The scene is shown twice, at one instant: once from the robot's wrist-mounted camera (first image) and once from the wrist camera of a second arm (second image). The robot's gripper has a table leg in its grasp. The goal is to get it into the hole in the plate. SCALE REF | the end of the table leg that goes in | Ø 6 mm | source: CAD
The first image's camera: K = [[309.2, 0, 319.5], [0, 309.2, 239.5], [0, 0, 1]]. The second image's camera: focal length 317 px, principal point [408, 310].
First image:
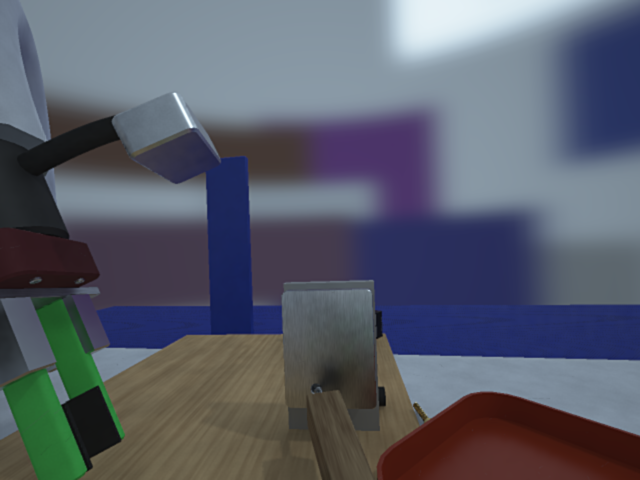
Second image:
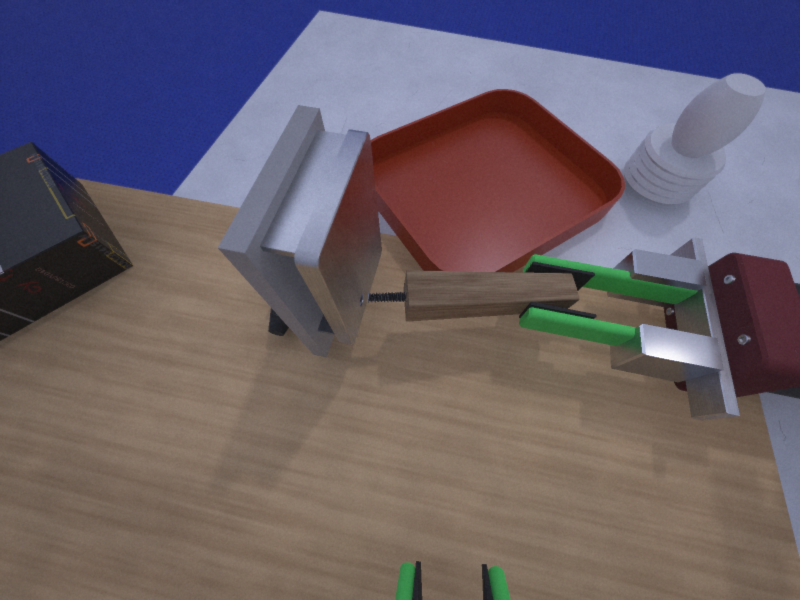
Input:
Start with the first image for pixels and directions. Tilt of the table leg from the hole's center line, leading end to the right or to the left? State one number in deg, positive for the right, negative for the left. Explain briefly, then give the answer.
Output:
Leading end at [318, 391]
50 mm back along its center line: [334, 439]
If it were straight, that would be at [308, 434]
The difference has a component of 26.7 px to the right
At about 1.85 px/mm, that's 26.7 / 1.85 = 14.4 mm
Its rear end leans asin(14.4 / 50) = 17° that way, so its leading end points to the left
So: -17
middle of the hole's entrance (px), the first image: [316, 389]
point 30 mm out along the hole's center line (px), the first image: [310, 411]
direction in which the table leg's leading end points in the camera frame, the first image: [-0.18, -0.05, 0.98]
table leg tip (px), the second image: [367, 297]
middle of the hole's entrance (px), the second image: [361, 299]
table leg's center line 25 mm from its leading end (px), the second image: [413, 296]
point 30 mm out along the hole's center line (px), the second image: [415, 310]
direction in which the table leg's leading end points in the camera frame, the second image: [-0.99, 0.03, -0.11]
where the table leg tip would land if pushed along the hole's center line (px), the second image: [362, 296]
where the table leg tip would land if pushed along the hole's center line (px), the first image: [318, 389]
